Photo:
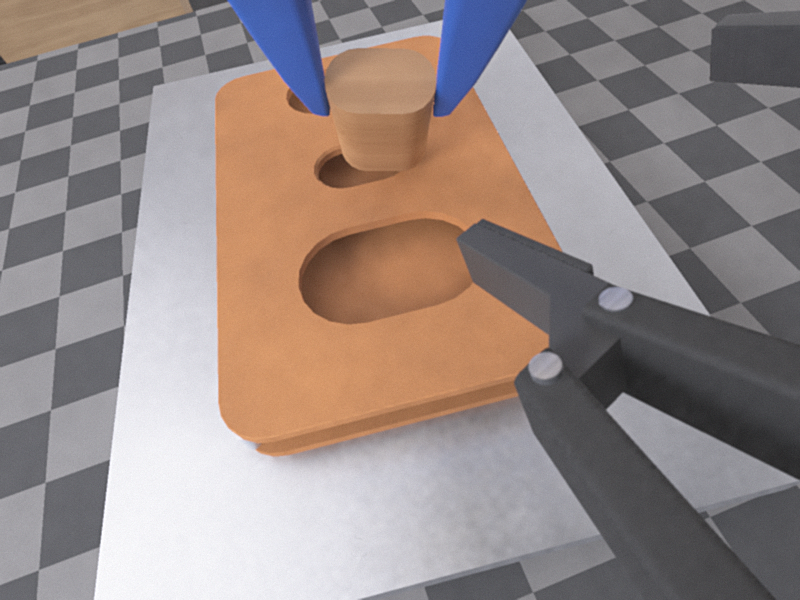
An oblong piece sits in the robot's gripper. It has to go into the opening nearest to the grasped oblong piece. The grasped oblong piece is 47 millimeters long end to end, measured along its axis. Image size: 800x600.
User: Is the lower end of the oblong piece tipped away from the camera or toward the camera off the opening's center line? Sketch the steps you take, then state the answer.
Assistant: If it were straight, the oblong piece would be seen about 52° from end-on
It's seen about 23° from end-on
Its tail end leans 52 - 23 = 29° toward the camera, so its lower end points away from the camera
=> away

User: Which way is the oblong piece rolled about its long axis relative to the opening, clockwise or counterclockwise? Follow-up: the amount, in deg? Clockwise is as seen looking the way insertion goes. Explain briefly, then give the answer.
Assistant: Across its lower end, its midline runs from [342, 145] to [425, 146]
Matched to the opening, that would run from [343, 155] to [424, 136]
So it's rolled about 14° clockwise
=> 14 degrees clockwise

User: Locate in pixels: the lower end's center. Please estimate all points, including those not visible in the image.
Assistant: [383, 146]

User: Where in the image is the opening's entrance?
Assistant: [361, 161]

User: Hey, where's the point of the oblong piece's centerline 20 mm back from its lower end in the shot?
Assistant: [382, 122]

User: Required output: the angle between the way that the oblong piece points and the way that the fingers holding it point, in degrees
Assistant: 11

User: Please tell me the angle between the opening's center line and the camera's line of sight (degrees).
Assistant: 50

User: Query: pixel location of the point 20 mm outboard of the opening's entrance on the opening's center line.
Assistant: [352, 118]

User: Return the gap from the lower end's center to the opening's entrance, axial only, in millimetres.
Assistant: 5.8

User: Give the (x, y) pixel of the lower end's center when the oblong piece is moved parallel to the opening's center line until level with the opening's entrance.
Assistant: [385, 157]
